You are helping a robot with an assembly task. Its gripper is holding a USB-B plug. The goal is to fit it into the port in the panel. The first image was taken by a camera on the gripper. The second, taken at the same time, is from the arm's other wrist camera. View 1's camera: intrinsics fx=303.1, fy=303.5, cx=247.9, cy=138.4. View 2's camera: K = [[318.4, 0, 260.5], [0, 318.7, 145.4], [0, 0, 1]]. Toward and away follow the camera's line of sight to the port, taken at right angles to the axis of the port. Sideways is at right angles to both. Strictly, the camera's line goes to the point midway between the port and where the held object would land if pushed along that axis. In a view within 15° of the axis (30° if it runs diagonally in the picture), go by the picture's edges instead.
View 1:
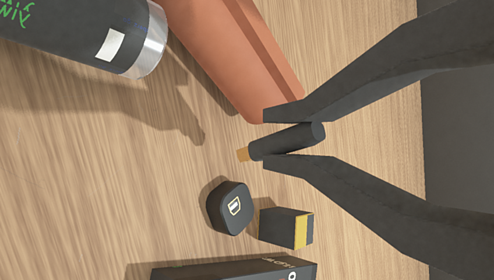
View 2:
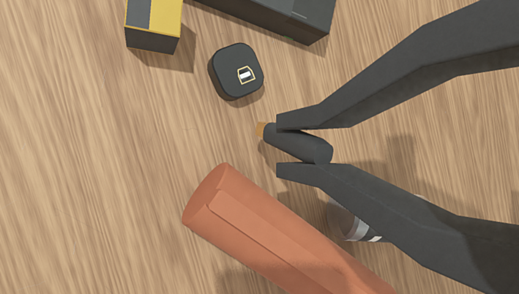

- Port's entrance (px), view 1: (234, 206)
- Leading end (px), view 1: (242, 156)
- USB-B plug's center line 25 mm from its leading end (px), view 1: (273, 145)
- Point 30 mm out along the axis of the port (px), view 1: (275, 214)
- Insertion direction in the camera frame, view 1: [-0.76, -0.01, 0.65]
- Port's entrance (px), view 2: (245, 74)
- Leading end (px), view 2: (262, 128)
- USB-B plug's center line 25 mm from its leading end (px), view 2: (286, 138)
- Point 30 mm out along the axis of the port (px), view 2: (264, 61)
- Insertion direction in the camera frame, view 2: [-0.36, 0.01, 0.93]
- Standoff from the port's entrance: 11 mm
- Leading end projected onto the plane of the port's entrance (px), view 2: (255, 129)
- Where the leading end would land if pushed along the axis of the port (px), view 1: (228, 155)
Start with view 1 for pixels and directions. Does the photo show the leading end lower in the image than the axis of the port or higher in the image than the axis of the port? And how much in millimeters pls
30 mm higher
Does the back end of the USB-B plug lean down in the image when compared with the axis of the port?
No
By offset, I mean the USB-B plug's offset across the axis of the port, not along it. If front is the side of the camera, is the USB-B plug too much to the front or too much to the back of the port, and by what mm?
Too much to the front, 12 mm.
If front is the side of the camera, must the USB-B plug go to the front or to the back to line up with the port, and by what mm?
To the back, 12 mm.
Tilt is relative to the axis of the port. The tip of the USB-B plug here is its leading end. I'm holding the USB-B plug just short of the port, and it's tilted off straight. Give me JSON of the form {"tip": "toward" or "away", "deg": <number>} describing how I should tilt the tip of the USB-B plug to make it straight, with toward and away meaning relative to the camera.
{"tip": "toward", "deg": 10.7}
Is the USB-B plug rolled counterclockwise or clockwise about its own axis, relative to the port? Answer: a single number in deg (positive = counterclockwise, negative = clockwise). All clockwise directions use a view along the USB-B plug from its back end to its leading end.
-24.8
